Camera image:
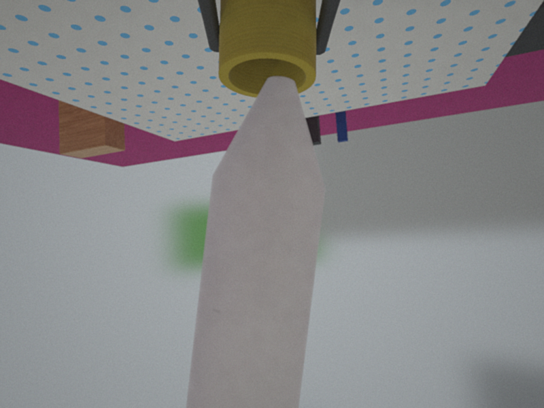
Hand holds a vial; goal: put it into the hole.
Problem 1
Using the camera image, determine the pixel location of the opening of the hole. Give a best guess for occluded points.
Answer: x=267, y=78
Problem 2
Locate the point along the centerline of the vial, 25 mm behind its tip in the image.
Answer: x=268, y=184
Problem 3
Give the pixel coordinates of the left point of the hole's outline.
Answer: x=228, y=78
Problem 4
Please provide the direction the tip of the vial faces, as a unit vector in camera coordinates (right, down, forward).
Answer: [0.12, -0.99, -0.02]
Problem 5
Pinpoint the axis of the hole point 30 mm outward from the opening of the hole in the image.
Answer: x=266, y=159
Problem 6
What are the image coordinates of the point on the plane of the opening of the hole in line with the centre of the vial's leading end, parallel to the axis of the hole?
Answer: x=281, y=5
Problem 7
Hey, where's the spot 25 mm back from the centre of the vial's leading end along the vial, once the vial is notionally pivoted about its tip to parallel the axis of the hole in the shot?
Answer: x=279, y=184
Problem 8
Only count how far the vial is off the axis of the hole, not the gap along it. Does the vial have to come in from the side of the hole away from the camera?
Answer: No
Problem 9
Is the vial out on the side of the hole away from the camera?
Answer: No
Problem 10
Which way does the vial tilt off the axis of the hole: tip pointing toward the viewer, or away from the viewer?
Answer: Toward
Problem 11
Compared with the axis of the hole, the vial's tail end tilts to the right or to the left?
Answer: Left
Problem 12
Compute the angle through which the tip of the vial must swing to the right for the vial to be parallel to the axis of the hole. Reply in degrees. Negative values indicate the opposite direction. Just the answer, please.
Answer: -6
